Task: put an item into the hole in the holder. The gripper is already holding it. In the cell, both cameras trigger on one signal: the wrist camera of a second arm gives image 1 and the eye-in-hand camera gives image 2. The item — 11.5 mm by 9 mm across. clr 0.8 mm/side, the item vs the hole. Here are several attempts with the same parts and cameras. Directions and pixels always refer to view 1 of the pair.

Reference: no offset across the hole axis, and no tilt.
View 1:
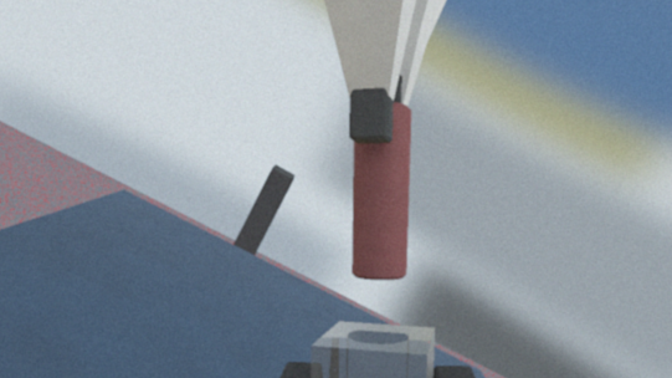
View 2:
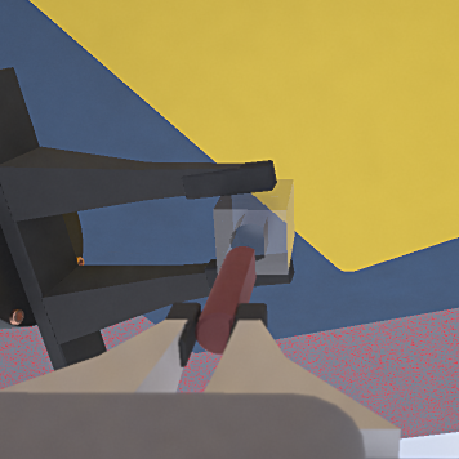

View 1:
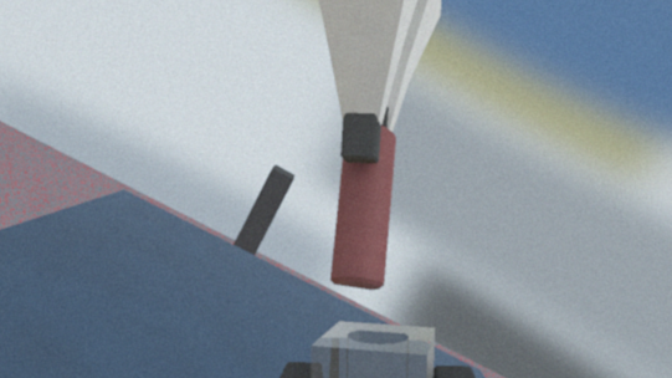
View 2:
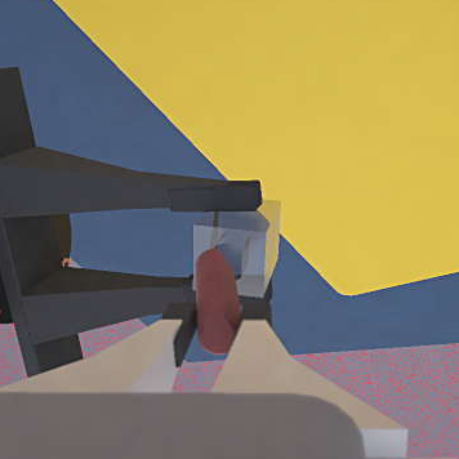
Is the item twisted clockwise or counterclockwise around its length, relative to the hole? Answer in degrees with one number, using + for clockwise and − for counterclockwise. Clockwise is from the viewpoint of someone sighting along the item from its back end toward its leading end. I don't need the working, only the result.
-32
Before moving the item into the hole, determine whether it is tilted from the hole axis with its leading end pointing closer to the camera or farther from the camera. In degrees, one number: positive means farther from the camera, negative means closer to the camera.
-19
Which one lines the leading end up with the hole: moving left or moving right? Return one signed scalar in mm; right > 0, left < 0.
4.6
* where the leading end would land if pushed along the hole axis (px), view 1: [356, 335]
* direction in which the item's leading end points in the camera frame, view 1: [-0.10, 0.98, -0.18]

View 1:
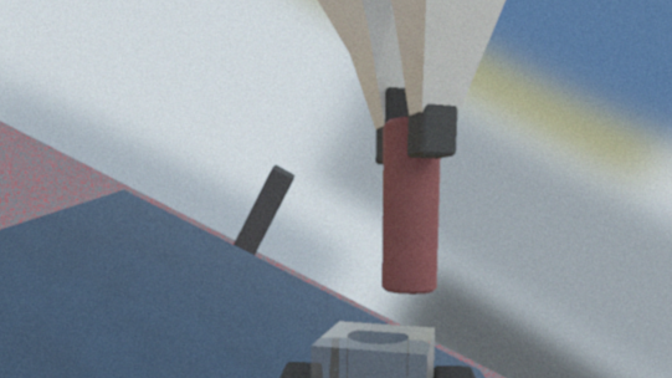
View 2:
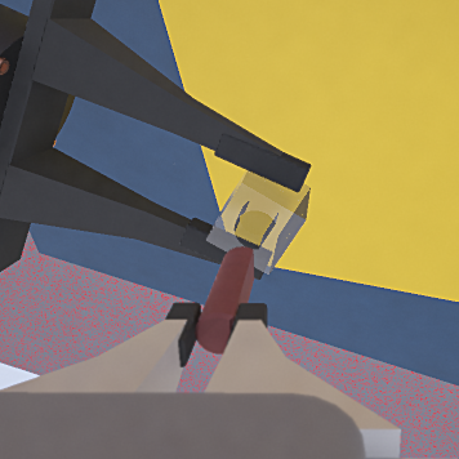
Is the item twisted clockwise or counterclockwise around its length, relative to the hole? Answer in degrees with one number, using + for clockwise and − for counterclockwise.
-31
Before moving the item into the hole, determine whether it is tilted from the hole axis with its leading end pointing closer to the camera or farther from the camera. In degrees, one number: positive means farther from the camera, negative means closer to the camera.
-1
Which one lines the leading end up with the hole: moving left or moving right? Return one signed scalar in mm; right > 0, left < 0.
-6.3
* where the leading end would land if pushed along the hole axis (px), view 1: [407, 336]
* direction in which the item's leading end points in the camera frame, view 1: [0.00, 0.99, 0.13]

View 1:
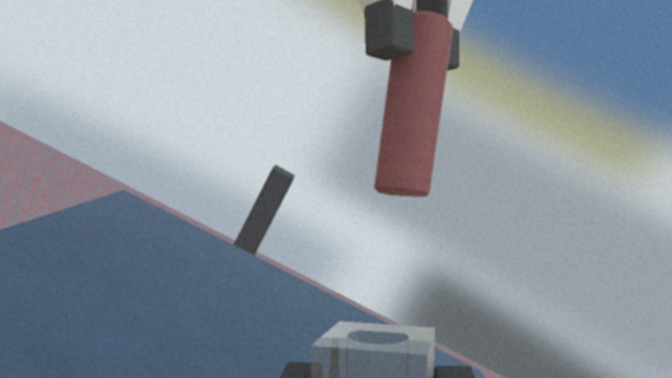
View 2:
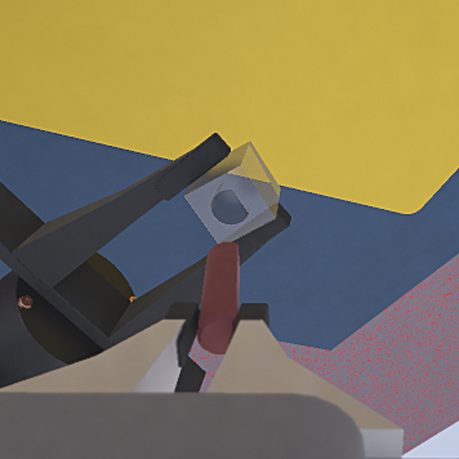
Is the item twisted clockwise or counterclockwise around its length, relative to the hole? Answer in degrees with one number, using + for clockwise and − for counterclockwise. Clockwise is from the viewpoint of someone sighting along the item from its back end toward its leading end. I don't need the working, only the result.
29
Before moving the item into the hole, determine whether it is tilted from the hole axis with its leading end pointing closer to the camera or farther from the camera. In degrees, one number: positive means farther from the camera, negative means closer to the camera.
-3
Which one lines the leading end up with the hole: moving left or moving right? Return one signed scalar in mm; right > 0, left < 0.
-4.1
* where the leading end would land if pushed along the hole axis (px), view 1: [397, 335]
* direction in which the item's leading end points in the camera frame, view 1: [-0.13, 0.99, 0.09]
